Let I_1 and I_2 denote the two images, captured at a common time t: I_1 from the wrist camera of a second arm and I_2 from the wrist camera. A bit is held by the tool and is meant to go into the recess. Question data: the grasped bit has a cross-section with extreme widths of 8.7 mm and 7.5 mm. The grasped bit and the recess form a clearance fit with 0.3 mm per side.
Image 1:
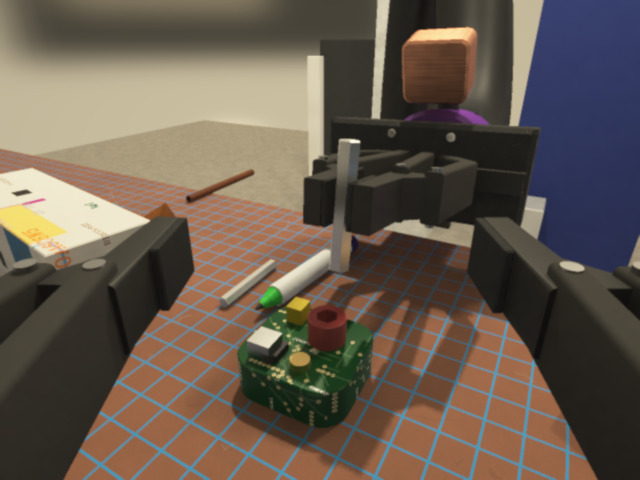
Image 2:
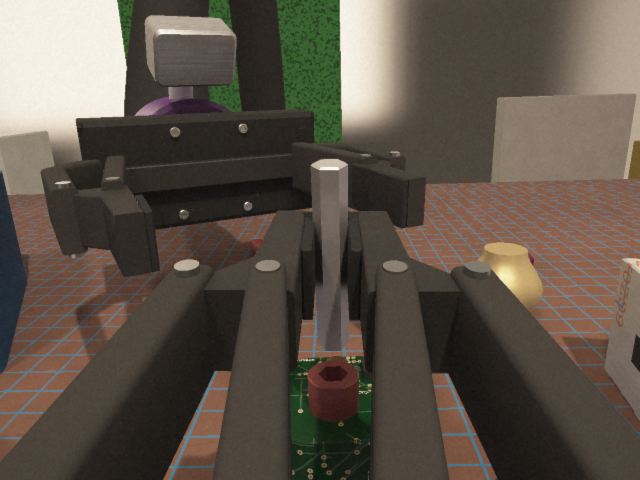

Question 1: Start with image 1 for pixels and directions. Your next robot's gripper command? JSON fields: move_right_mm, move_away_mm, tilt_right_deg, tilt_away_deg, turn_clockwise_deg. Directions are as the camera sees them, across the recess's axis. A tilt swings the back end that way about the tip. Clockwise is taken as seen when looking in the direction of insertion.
{"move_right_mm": -4.4, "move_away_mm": -9.5, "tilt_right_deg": -4, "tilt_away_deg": -7, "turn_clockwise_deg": -2}
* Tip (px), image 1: (338, 269)
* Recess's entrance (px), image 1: (327, 315)
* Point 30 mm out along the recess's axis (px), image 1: (327, 249)
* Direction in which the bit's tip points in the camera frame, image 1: [-0.07, 0.95, 0.31]
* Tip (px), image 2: (333, 343)
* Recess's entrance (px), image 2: (333, 373)
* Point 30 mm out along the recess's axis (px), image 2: (330, 283)
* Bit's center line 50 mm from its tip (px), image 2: (329, 170)
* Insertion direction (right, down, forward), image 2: [0.03, 0.96, 0.29]
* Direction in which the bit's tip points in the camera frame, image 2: [0.03, 0.90, 0.43]
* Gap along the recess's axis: 16.3 mm
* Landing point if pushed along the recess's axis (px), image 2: (334, 394)
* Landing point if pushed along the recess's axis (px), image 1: (337, 302)

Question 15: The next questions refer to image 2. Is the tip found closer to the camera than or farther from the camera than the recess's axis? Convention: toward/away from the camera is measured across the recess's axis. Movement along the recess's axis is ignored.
Closer

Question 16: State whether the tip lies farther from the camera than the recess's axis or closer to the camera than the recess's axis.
Closer
